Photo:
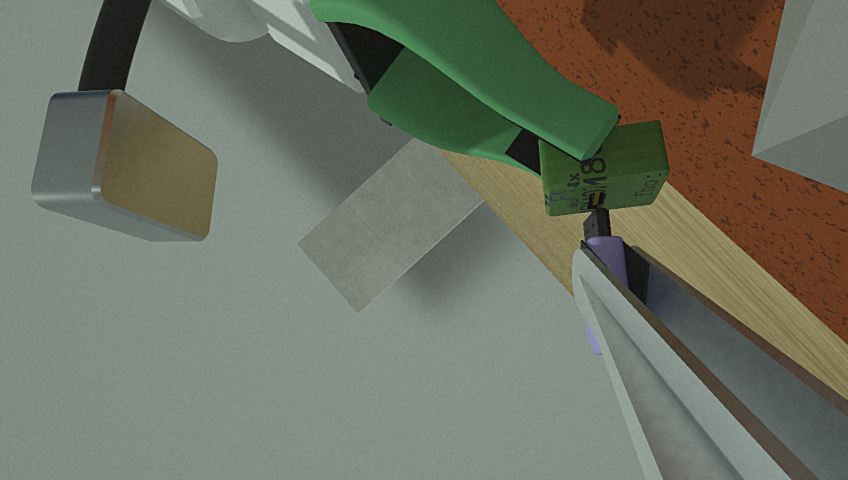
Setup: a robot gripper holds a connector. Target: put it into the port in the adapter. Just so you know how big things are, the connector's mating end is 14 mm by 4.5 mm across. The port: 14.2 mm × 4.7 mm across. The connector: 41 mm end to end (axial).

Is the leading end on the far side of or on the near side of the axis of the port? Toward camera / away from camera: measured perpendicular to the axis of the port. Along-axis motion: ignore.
Far side
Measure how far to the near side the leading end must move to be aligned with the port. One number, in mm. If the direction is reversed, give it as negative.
4.9
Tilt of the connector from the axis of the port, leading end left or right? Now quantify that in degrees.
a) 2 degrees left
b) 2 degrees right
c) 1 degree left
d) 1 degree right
b
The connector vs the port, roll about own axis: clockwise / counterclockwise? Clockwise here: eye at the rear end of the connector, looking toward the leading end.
Clockwise
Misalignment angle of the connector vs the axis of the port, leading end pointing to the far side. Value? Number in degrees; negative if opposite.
0
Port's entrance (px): (596, 200)
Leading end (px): (596, 214)
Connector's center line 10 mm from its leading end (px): (599, 246)
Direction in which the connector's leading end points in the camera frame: [-0.02, -0.96, 0.27]
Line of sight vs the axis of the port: 71 degrees
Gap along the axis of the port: 2.8 mm
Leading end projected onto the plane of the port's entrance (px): (595, 206)
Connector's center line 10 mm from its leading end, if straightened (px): (601, 246)
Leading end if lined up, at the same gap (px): (598, 209)
